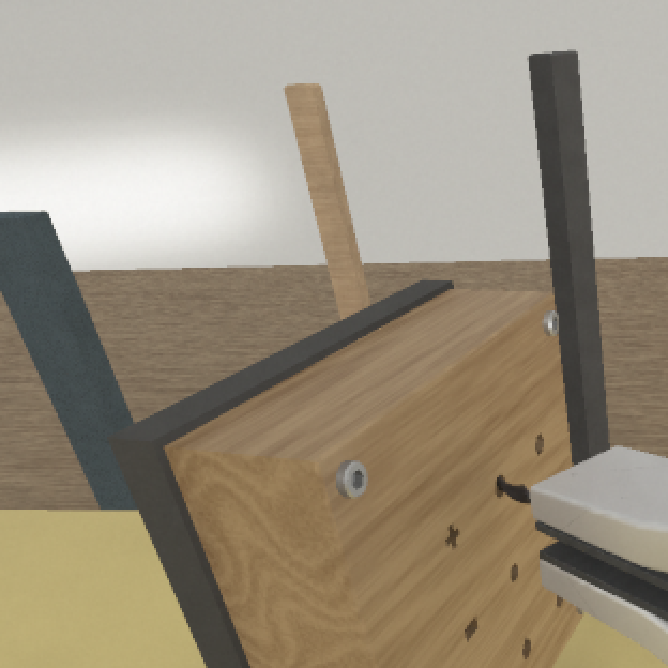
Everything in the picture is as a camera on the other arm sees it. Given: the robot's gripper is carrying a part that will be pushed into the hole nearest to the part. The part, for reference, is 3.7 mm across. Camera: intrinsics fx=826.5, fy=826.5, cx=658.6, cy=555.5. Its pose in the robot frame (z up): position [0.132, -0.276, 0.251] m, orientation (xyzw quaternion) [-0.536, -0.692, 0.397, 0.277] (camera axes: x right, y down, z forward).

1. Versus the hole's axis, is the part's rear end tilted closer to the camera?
Yes

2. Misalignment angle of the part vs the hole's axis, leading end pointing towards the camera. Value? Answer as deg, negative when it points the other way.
-28.7

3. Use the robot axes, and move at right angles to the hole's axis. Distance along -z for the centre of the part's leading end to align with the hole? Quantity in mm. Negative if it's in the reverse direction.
1

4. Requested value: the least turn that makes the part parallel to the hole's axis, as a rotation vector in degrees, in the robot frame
[-3, 0, 31]

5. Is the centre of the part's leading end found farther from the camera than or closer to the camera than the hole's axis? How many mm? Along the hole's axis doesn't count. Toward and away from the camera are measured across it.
1 mm closer

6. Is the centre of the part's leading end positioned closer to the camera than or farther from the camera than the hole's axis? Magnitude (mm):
1 mm closer

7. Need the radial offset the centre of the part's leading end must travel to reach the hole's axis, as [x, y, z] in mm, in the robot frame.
[-0.9, 0.0, -1.1]

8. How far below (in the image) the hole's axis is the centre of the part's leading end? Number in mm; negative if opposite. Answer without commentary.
-1

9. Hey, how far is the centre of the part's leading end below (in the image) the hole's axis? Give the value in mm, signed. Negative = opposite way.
-1

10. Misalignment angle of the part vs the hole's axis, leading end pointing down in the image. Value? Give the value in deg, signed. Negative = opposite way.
-11.9

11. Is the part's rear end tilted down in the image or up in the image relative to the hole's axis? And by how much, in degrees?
11.9° down

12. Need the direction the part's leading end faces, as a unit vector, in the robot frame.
[-0.51, -0.86, -0.05]

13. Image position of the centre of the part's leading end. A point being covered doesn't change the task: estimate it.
[500, 483]

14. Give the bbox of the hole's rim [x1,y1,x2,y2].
[495, 474, 505, 497]

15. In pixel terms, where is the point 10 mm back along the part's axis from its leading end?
[528, 496]

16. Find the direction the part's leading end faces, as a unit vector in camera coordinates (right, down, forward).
[-0.68, -0.32, 0.66]

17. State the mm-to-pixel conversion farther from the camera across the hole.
2.1

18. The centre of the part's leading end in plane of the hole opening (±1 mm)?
Yes

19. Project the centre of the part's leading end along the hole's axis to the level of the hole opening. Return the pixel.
[497, 483]

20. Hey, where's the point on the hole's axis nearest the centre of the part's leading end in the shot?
[502, 486]
